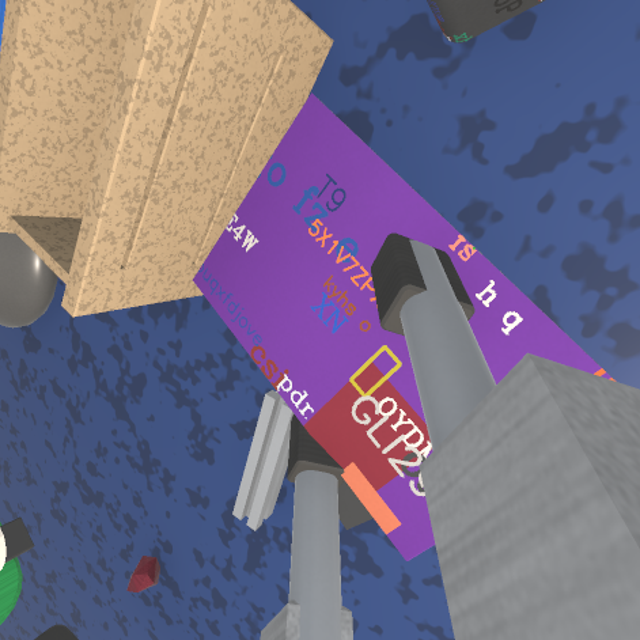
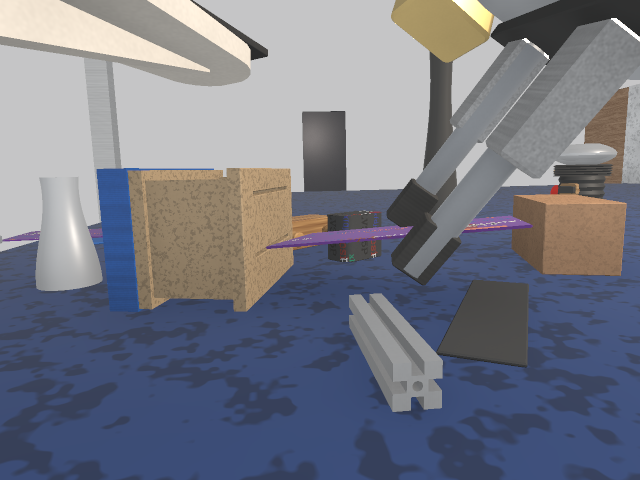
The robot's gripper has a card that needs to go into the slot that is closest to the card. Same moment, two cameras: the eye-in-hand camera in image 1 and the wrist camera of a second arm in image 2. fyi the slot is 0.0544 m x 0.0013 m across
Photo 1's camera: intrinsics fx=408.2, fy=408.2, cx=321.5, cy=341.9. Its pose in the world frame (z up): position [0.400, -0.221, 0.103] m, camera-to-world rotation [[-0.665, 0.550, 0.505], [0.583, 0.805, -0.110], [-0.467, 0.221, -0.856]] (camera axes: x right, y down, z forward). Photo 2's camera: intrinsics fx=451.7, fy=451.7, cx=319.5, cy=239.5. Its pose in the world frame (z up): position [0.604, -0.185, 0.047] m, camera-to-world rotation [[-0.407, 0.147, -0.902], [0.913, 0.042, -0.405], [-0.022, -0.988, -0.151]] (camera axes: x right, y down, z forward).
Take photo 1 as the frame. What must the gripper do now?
Tilt the card's back end 9° toward the top of the picture and 3° to the far side, pivoting on its tip. Turn it 3° counterclockwise, as seen from its back end. Move the card 2.8 mm toward the top of the picture and 1.2 mm to the far side. Then slide it straight in.
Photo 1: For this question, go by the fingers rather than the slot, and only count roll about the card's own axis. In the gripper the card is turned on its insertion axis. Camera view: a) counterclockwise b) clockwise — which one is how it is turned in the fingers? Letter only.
b
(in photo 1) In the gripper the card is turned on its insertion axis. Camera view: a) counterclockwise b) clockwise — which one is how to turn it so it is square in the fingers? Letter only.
a
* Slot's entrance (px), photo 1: x=231, y=172
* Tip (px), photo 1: x=245, y=197
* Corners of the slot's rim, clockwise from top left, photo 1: x=276, y=58, x=279, y=60, x=197, y=260, x=193, y=261
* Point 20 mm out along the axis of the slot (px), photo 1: x=290, y=217
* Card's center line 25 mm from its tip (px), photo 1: x=308, y=269
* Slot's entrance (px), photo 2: x=274, y=243
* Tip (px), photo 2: x=292, y=240
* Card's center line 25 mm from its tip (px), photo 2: x=351, y=234
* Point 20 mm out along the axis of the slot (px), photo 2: x=322, y=243
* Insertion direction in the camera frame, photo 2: [-0.99, 0.00, 0.15]
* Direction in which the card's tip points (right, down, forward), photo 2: [-0.95, 0.08, 0.29]
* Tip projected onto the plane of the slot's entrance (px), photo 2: x=273, y=240
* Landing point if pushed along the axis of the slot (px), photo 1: x=222, y=180
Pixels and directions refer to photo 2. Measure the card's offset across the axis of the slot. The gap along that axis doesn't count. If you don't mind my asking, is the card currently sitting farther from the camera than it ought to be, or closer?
closer
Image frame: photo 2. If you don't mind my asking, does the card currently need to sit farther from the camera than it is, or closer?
farther
